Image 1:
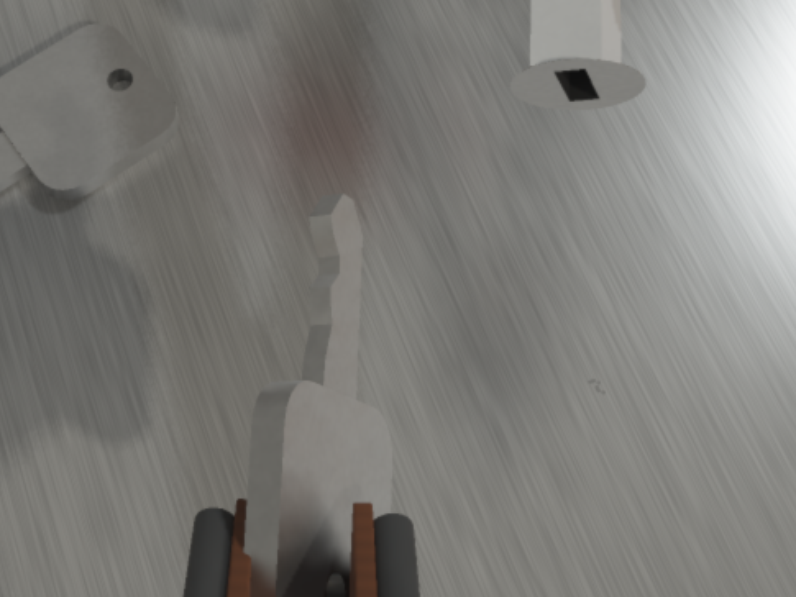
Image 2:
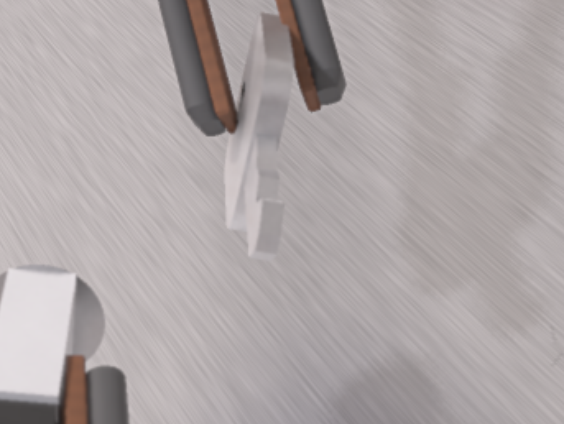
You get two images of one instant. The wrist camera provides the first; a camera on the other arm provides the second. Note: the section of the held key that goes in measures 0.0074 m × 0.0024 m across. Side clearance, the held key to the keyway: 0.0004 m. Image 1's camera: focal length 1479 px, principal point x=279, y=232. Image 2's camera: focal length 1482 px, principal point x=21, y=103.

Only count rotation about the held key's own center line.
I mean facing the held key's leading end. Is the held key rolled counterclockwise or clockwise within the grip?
Clockwise
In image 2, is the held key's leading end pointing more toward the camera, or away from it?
Toward
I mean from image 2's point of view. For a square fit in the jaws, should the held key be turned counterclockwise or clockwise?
Counterclockwise
